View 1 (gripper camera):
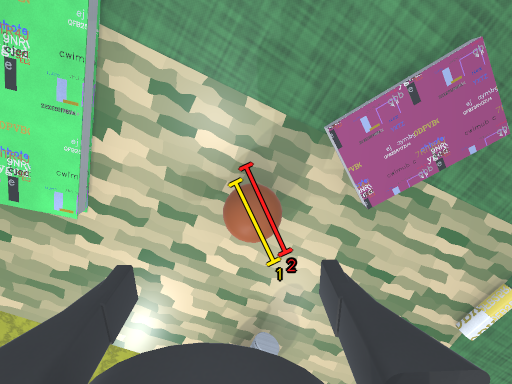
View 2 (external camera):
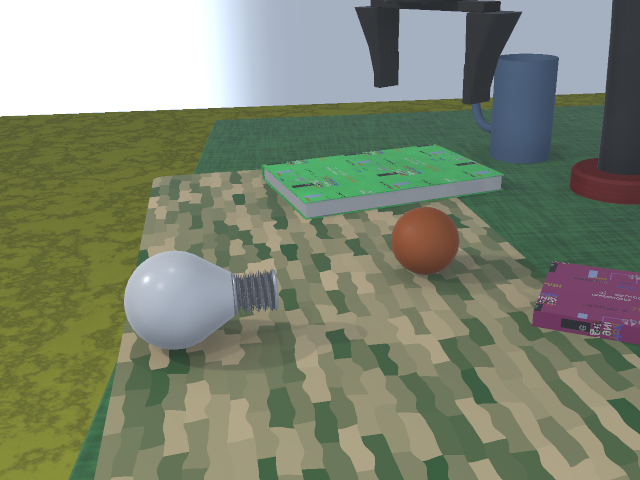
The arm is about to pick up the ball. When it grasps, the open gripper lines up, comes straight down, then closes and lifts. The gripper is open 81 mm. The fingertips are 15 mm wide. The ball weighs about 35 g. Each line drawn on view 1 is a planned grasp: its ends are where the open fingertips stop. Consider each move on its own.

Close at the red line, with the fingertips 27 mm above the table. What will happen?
It's held firmly, and lifts cleanly.

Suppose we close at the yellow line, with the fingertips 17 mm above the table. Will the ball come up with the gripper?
Yes
